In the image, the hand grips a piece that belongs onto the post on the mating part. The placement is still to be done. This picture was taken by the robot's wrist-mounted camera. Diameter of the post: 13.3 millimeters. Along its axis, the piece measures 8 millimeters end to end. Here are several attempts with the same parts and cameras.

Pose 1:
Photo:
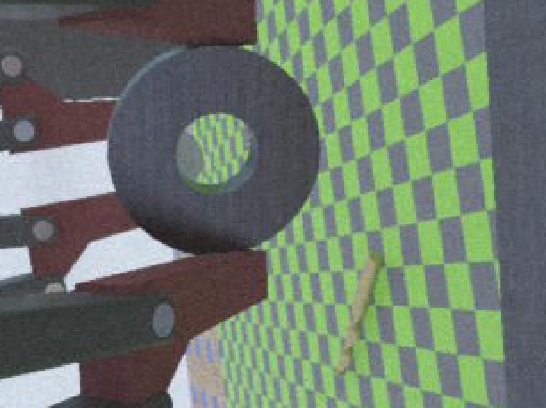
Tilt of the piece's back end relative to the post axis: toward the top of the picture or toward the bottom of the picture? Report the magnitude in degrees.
down, 12.0°

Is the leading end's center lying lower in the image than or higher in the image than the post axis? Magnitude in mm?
higher, 2.5 mm

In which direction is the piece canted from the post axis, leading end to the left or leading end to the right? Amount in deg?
right, 0.3°

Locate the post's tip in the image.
[172, 159]

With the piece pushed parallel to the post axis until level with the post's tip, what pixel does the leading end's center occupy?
[186, 147]

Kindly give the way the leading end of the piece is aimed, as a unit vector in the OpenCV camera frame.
[-0.23, -0.27, 0.94]

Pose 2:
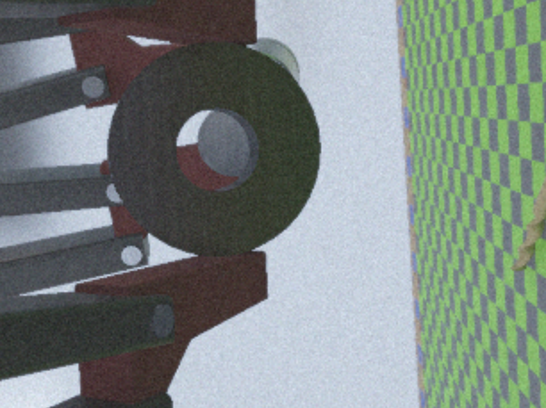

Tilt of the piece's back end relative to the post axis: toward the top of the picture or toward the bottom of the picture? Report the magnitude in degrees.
up, 13.0°

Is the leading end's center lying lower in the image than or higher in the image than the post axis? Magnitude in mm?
lower, 0.1 mm

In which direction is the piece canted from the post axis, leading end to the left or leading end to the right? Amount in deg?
left, 16.2°

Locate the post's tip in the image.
[233, 141]

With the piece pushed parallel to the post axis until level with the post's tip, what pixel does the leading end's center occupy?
[215, 141]

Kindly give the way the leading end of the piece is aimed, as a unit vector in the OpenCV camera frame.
[-0.23, -0.06, 0.97]

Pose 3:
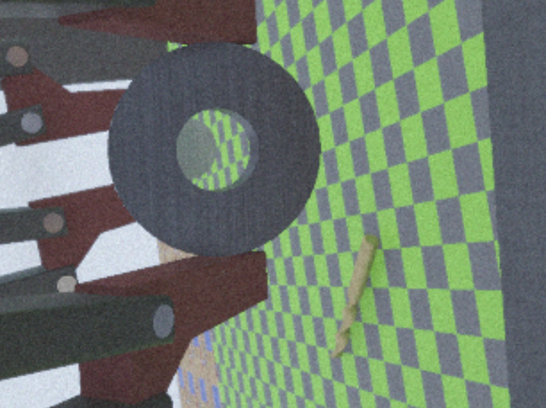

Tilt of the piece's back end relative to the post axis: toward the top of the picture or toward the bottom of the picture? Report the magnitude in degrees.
up, 0.9°

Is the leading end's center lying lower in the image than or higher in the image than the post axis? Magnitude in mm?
0.0 mm

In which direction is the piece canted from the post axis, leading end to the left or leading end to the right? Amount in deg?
right, 1.8°

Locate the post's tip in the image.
[186, 148]

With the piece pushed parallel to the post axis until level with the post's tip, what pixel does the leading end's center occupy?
[184, 148]

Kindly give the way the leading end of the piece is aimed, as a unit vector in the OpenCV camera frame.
[-0.23, -0.06, 0.97]
